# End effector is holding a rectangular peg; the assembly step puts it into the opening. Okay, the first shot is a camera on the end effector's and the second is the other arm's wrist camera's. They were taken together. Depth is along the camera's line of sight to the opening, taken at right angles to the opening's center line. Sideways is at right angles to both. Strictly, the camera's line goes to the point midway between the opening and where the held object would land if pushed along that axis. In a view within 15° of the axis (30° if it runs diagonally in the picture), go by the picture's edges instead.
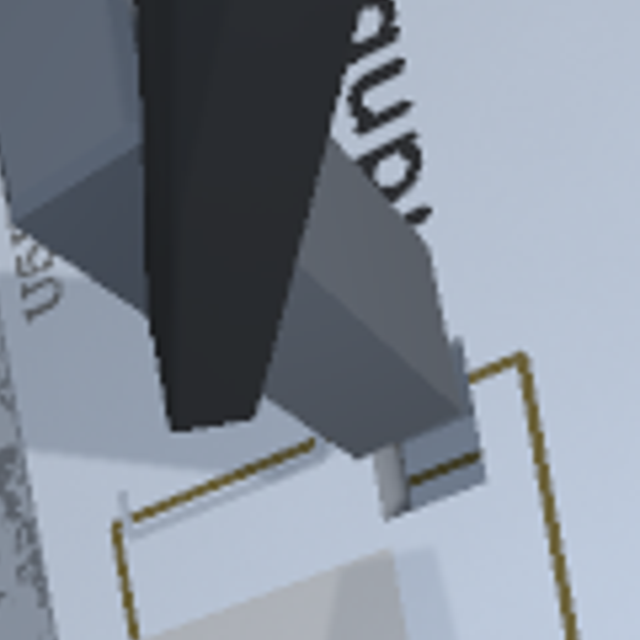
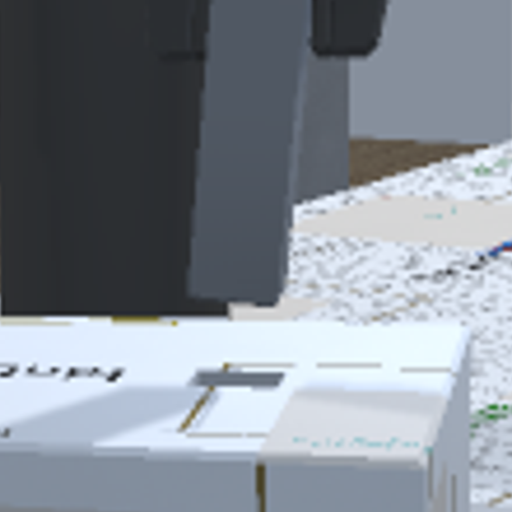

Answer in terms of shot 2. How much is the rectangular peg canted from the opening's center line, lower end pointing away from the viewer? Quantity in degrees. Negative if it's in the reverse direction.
7
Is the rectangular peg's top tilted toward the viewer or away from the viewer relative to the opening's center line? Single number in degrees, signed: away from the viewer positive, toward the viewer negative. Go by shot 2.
-7
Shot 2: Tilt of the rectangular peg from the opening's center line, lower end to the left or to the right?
left
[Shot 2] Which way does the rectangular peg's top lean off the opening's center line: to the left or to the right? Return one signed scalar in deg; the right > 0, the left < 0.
5
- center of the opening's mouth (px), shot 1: x=421, y=430
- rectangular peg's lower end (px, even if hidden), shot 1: x=395, y=359
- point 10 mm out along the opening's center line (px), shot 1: x=388, y=377
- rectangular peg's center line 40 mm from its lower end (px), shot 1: x=139, y=131
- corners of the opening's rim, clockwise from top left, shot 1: x=358, y=379, x=461, y=335, x=487, y=482, x=383, y=522
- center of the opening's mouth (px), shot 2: x=236, y=378
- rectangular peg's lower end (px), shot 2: x=236, y=295
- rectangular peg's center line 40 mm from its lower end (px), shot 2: x=261, y=17
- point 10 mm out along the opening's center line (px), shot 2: x=235, y=310
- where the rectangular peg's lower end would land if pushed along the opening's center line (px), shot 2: x=237, y=377
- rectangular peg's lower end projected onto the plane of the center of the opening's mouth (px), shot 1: x=434, y=424
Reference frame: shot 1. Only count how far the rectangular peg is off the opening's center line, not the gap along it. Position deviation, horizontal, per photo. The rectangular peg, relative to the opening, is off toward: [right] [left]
Right
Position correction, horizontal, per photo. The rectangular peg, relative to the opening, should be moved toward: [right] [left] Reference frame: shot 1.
Left
